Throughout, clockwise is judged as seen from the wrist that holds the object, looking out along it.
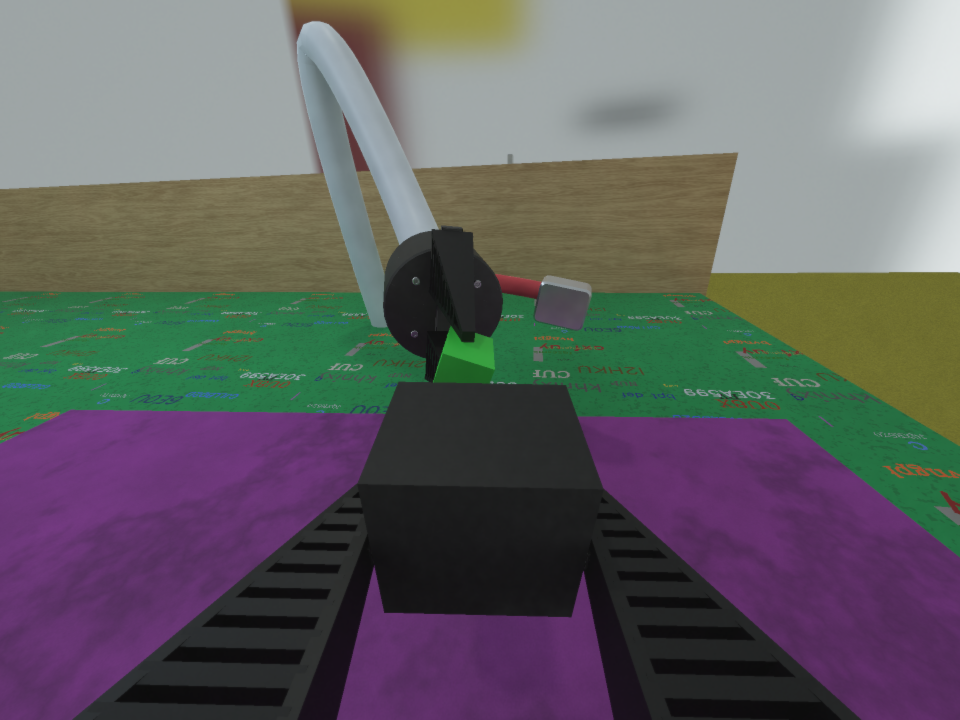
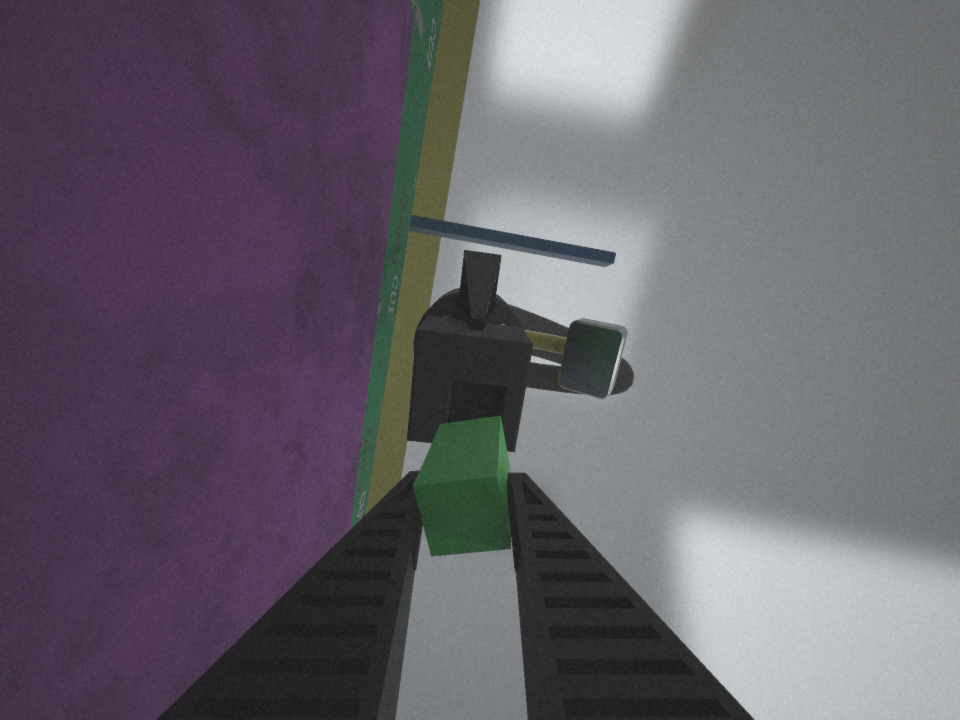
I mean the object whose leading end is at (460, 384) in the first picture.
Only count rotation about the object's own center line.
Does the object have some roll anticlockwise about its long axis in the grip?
Yes
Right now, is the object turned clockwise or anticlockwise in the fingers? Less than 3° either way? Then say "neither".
Anticlockwise
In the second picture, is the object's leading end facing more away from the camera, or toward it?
Away
